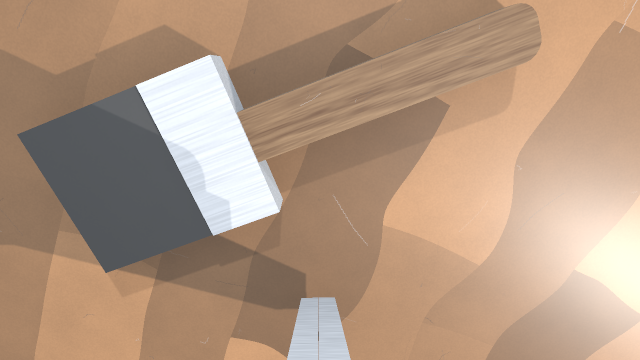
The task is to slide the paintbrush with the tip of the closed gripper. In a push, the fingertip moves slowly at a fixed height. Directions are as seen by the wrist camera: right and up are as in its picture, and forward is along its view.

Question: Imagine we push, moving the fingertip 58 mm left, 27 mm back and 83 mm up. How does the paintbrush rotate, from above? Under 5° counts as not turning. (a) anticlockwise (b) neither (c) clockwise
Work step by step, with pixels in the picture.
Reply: The push goes from [318, 313] to [142, 93].
In the picture, it goes mostly up.
The center of mass is at [236, 140].
The push's line passes left of the center of mass.
Pushing up, left of the center of mass, turns it clockwise.
Answer: c

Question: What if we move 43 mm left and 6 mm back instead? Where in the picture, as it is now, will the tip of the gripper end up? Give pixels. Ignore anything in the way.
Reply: [209, 319]

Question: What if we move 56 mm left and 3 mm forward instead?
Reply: [183, 310]
